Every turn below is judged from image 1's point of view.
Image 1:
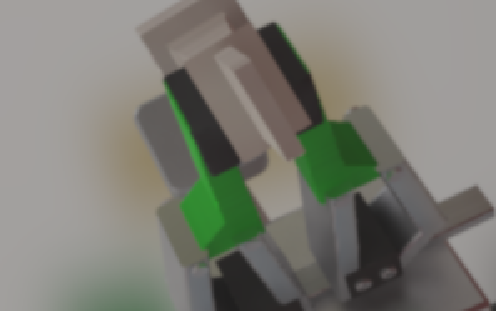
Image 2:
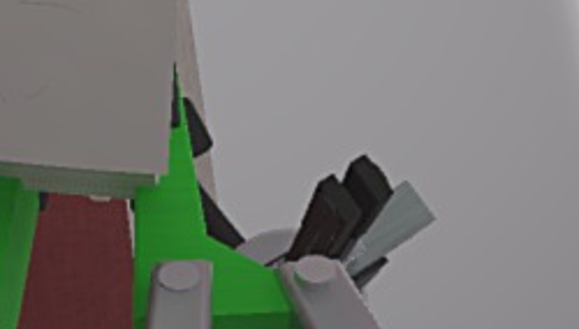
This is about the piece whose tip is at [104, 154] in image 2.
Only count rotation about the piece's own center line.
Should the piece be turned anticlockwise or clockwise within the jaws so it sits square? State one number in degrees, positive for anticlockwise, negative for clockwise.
-4
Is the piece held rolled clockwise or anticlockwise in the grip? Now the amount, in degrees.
Anticlockwise, 4°
